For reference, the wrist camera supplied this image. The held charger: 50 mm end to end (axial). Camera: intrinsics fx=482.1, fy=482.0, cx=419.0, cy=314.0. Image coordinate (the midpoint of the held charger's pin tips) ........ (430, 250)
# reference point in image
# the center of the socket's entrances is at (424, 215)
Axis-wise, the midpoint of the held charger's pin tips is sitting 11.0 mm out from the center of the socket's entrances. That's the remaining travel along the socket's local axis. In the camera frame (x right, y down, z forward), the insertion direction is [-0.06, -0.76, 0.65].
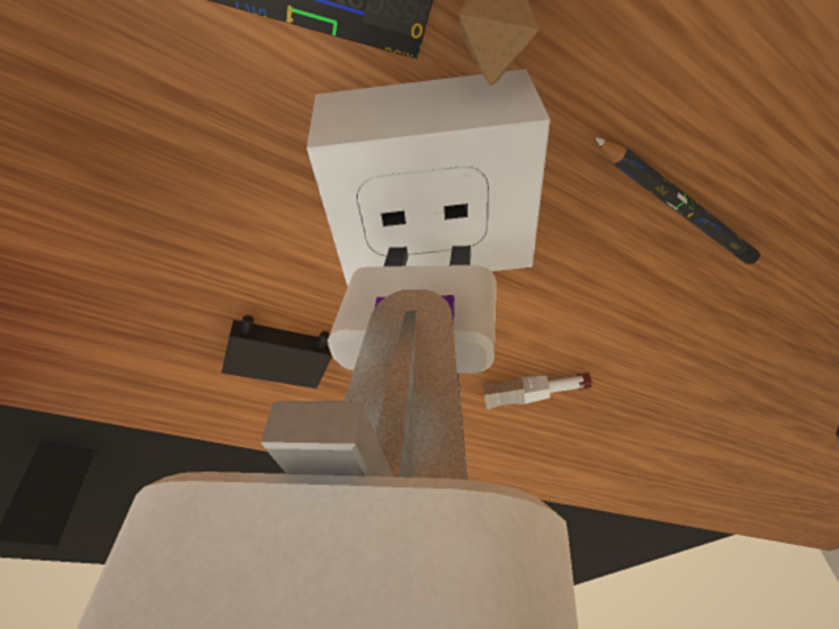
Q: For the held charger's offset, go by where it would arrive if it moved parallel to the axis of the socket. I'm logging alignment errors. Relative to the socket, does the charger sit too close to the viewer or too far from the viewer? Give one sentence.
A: It sits too far from the viewer.

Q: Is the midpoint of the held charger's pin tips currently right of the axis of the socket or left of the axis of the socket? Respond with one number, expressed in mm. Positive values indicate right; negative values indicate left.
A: +0.5

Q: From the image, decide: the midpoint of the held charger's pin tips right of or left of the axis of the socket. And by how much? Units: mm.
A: 0.5 mm right

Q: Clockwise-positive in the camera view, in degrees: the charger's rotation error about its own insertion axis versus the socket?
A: -2°

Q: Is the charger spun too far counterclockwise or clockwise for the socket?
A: Counterclockwise

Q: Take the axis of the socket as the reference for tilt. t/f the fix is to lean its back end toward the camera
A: false

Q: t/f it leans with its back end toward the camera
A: true
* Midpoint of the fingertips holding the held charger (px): (419, 319)
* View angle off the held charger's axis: 36°
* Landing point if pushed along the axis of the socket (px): (427, 229)
